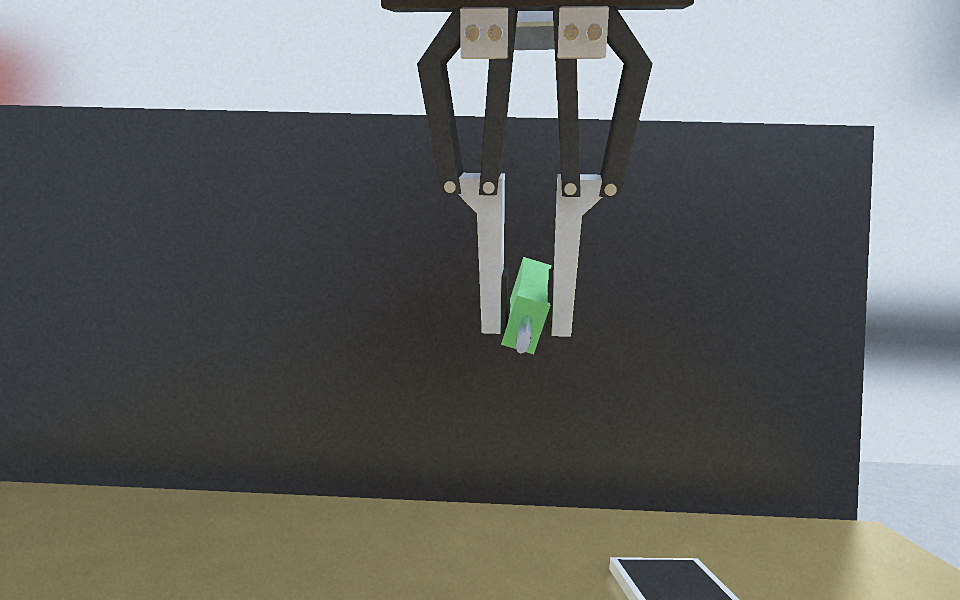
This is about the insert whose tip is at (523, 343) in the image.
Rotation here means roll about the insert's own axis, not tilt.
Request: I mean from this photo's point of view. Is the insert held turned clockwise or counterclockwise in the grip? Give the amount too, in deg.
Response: Clockwise, 16°
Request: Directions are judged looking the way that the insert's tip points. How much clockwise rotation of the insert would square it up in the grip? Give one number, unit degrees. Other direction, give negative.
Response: +16
